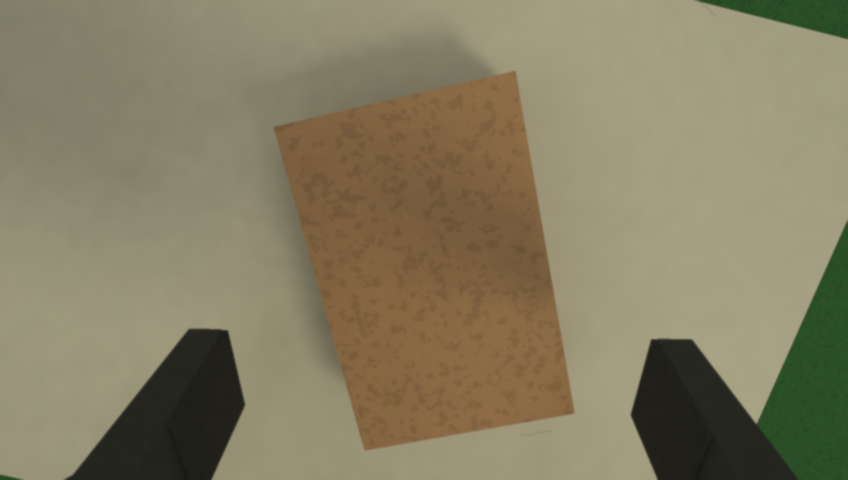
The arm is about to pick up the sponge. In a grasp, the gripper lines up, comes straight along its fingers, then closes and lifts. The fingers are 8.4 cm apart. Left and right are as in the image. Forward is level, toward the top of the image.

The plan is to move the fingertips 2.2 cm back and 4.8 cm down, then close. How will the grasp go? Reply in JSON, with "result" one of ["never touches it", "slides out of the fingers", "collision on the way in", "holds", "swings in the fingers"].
{"result": "holds"}

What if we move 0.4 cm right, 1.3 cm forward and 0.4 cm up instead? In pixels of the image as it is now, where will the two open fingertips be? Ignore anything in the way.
[243, 318] and [672, 327]

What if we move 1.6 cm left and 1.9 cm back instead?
[171, 447] and [554, 458]

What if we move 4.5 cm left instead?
[27, 365] and [419, 374]

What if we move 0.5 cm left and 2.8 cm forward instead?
[202, 240] and [629, 248]

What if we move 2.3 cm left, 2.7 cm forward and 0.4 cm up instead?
[99, 250] and [536, 258]

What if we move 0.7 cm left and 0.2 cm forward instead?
[203, 359] and [605, 369]

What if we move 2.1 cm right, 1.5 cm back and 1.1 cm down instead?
[347, 404] and [706, 413]
